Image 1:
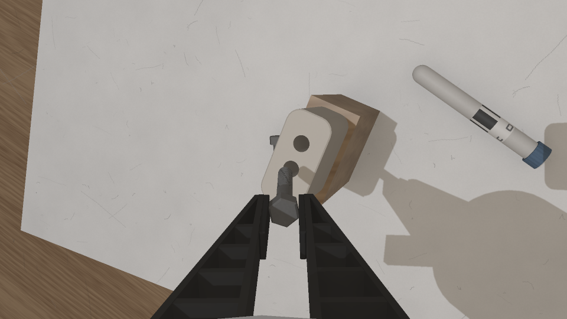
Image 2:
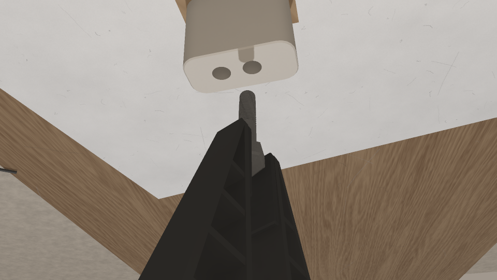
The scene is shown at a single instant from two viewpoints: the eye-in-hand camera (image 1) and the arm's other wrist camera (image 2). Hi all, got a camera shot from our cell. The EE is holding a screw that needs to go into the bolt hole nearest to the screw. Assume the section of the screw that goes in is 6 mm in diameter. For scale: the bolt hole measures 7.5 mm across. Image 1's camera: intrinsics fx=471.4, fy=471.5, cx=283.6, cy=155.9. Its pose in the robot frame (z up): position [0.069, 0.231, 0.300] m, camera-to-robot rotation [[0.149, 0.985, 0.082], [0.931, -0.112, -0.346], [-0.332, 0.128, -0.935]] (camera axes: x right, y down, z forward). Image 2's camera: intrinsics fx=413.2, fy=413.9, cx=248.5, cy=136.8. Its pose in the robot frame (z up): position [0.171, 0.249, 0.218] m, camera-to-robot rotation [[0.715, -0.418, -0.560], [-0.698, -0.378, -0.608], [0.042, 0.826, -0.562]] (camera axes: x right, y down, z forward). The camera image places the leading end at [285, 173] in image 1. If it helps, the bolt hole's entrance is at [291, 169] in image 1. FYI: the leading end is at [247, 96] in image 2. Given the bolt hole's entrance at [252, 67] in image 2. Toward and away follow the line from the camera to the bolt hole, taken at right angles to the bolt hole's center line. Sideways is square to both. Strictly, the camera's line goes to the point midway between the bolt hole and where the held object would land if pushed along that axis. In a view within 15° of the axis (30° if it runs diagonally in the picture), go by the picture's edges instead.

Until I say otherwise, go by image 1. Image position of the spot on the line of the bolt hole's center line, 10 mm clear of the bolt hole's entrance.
[283, 172]
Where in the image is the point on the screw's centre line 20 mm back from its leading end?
[284, 191]
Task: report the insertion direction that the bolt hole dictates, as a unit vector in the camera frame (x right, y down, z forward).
[0.33, -0.13, 0.93]
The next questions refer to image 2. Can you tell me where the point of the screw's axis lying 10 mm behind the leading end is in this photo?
[247, 111]
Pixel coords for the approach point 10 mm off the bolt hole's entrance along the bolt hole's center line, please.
[253, 87]
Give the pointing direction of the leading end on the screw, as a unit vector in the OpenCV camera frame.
[0.00, -0.57, 0.82]
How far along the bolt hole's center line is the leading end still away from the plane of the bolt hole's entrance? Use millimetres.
16.4 mm
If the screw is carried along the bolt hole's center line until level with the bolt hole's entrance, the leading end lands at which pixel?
[245, 64]
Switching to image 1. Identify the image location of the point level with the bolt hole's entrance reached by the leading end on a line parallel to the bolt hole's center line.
[297, 167]
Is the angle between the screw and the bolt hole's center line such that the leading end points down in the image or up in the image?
Up
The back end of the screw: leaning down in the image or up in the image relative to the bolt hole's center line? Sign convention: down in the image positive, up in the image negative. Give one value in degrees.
17
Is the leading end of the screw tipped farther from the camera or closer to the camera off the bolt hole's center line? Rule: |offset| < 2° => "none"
Farther
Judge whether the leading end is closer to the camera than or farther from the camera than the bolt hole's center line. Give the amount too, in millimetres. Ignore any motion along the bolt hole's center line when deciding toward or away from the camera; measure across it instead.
3.1 mm closer
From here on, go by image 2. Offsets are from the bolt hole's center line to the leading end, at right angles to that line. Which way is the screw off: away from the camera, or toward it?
toward
